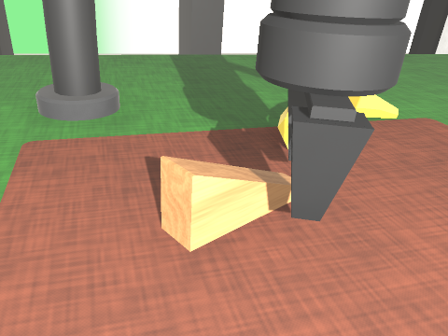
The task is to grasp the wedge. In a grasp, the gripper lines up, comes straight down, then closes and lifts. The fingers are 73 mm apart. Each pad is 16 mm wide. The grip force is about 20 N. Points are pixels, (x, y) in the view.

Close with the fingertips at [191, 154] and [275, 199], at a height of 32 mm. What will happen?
It's held firmly, and lifts cleanly.
